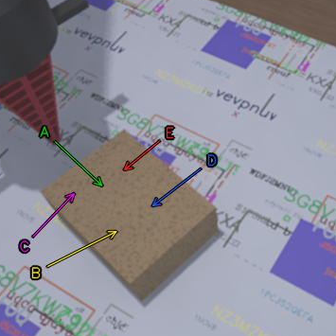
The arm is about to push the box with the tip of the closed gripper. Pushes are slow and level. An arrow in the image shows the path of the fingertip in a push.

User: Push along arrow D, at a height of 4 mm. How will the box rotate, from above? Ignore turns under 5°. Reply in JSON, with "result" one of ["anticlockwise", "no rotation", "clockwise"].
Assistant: {"result": "no rotation"}
